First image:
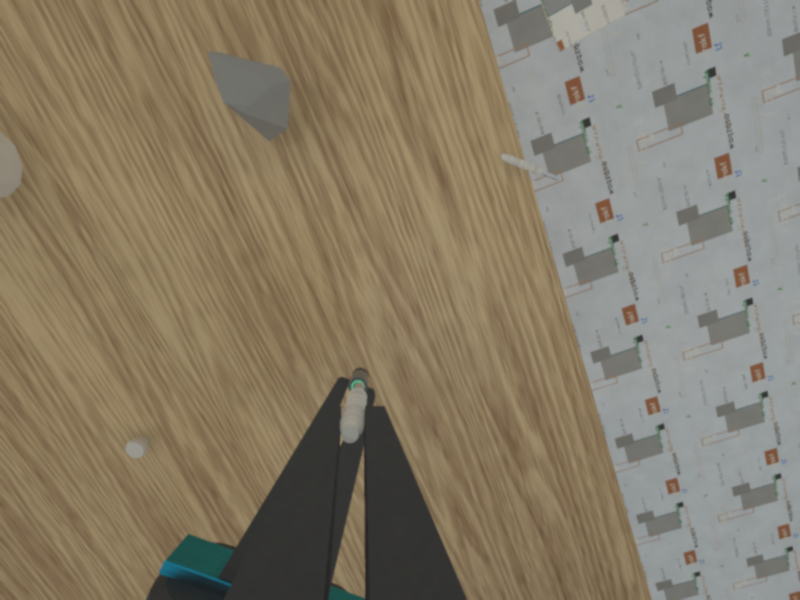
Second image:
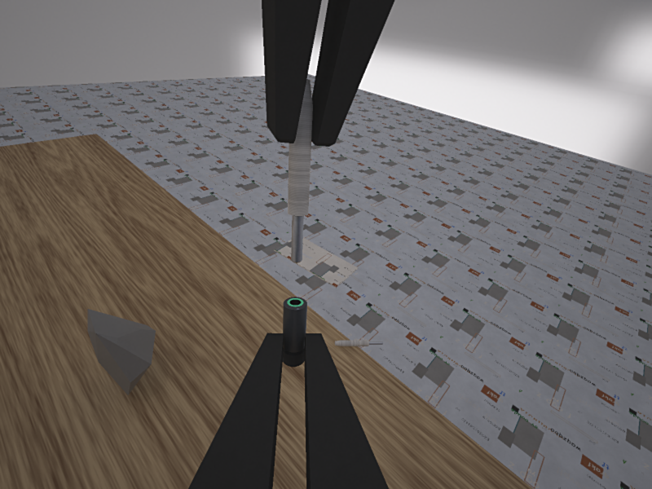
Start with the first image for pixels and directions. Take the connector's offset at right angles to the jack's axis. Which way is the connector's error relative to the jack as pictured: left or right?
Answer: Right

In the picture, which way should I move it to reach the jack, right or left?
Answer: left

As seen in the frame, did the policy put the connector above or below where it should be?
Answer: Above

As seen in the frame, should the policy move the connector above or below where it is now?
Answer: Below
